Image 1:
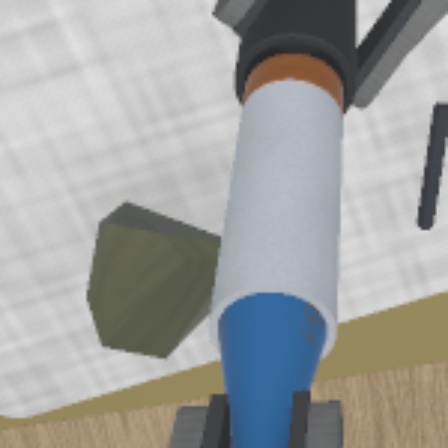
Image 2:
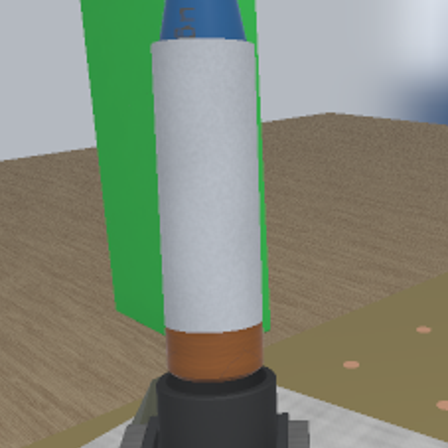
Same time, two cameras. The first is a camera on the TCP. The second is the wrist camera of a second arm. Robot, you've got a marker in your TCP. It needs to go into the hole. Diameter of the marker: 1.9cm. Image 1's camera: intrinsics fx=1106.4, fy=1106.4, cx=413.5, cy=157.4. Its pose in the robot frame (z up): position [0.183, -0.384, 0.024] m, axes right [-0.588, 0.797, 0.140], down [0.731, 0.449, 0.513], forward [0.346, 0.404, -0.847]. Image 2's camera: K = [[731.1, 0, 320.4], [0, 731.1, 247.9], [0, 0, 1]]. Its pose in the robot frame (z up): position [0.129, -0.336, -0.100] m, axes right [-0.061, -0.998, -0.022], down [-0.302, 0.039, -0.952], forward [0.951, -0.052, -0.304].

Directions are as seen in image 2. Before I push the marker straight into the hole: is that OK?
Yes. It's lined up and straight, so guide it straight in.
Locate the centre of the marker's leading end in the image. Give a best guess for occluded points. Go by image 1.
(294, 92)
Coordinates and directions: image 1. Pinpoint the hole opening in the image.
(295, 86)
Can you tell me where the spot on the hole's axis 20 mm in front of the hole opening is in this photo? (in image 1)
(289, 149)
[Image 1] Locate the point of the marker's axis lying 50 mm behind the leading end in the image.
(278, 274)
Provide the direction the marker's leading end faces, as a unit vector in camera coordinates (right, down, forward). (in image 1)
[-0.03, -0.62, 0.78]
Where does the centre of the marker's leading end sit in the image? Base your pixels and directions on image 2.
(216, 368)
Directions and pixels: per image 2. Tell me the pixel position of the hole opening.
(216, 377)
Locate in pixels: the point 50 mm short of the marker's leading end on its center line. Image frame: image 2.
(206, 111)
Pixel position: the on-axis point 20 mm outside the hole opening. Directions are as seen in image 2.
(212, 278)
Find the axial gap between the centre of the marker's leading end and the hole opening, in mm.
2 mm
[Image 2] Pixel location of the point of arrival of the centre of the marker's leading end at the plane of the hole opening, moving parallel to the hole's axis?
(216, 377)
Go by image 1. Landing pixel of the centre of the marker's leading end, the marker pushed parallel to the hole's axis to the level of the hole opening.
(295, 86)
